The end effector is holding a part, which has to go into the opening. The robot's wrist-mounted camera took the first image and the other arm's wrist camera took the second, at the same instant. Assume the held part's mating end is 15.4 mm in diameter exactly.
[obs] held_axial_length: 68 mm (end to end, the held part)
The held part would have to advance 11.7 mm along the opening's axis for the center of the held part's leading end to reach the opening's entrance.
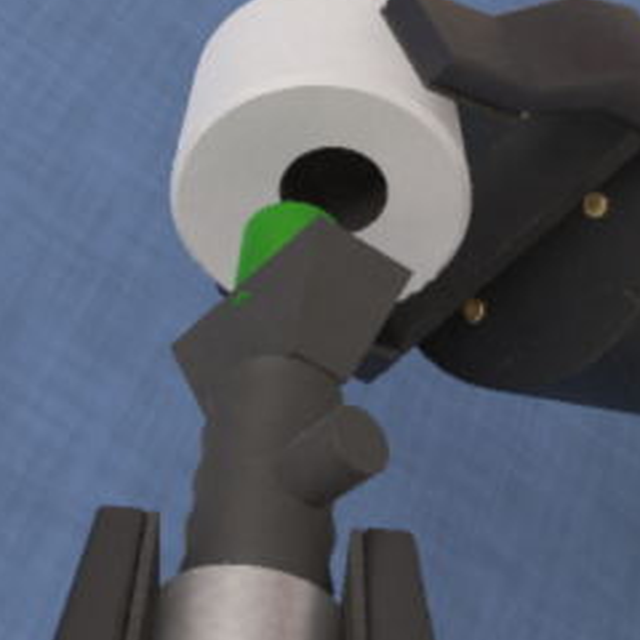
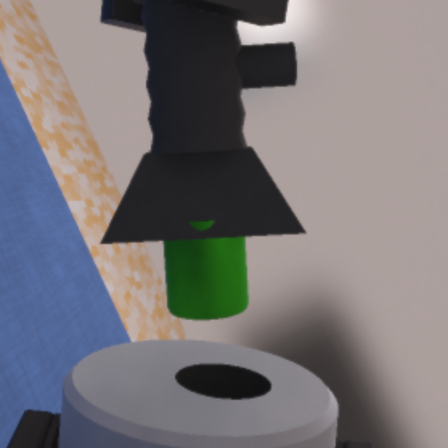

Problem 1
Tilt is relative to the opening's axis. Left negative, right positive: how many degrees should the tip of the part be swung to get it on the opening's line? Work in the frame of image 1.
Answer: -2°
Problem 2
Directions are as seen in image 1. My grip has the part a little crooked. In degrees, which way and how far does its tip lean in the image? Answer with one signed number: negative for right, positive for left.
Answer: -2°
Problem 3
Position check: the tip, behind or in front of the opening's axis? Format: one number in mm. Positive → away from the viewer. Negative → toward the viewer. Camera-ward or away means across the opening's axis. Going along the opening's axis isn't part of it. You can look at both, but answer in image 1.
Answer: 0.3
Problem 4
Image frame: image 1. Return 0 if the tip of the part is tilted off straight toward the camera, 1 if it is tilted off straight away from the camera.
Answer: 0
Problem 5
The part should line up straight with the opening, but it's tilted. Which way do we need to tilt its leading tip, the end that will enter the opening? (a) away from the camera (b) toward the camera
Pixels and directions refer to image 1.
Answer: a
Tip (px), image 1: [293, 237]
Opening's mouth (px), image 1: [333, 192]
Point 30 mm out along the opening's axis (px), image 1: [332, 318]
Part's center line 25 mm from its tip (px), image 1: [278, 370]
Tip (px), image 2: [208, 308]
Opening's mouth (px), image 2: [223, 380]
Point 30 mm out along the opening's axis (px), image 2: [236, 215]
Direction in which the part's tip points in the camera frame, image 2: [0.06, 1.00, 0.05]
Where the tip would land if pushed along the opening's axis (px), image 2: [203, 369]
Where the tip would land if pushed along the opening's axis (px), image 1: [296, 192]
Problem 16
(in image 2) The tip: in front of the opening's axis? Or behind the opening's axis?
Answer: Behind
